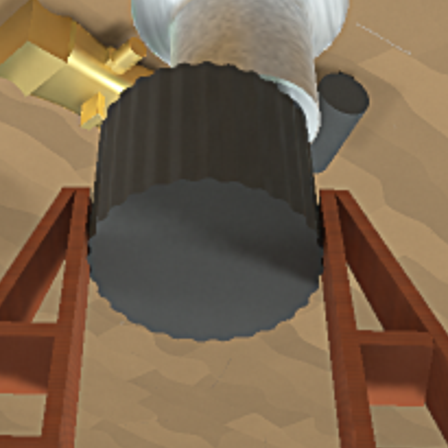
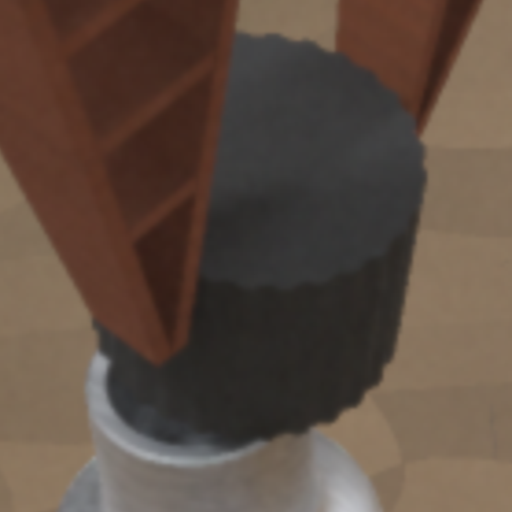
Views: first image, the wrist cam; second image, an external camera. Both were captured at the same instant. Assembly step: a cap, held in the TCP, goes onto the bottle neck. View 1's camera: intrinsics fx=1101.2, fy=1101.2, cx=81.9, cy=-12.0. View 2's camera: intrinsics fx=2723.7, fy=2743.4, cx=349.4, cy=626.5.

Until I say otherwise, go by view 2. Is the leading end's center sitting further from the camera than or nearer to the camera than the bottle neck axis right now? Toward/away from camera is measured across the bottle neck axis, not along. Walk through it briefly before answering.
View 2: leading end at [245, 313], bottle neck at [197, 376]
View 1: leading end at [203, 143], bottle neck at [244, 125]
Let g be the gap along the axis, d the offset away from view 2's camera, and s the offset to the right in view 2
s ≈ 4.9 mm
In view 2 it looks 4.9 mm out along the axis: 0.68 g + 0.73 d - 0.01 s = 4.9
In view 1 it looks -5.5 mm across the axis (right is positive): -0.73 d - 0.68 s = -5.5
Solving: g = 4.1 mm, d = 3.0 mm
Answer: further

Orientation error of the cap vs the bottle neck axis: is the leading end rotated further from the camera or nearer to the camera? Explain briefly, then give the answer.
If it were straight, the cap would be seen about 44° from end-on
It's seen about 38° from end-on
Its tail end leans 44 - 38 = 6° nearer to the camera, so its leading end points further from the camera
Answer: further

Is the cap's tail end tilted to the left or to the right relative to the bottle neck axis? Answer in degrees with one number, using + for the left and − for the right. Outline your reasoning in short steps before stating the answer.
Leading end at [245, 313]
20 mm back along its center line: [261, 163]
If it were straight, that would be at [229, 144]
The difference has a component of 29.7 px to the right
At about 12.1 px/mm, that's 29.7 / 12.1 = 2.5 mm
Its tail end leans asin(2.5 / 20) = 7° that way, so its leading end points to the left
Answer: -7

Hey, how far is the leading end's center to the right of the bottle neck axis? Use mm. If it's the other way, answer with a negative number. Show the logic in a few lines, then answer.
Leading end at [245, 313], bottle neck at [197, 376]
Gap along the axis ≈ 4.2 mm
Pushed straight on, it lands at [249, 346]
Its miss has a component of 55.0 px to the right
Scale that way ≈ 11.17 px/mm
Offset = 55.0 / 11.17 = 4.9 mm
Answer: +4.9
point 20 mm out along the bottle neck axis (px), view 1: [251, 253]
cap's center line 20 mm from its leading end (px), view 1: [204, 259]
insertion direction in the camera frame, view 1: [0.07, -0.69, 0.72]
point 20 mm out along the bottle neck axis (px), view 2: [176, 212]
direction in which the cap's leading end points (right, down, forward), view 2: [-0.10, 0.52, 0.85]
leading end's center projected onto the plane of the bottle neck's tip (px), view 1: [202, 119]
